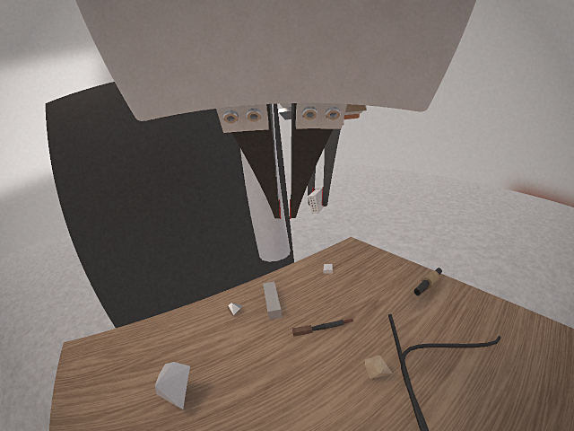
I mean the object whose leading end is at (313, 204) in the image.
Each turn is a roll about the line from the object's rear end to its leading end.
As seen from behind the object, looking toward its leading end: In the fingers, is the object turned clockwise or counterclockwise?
Clockwise
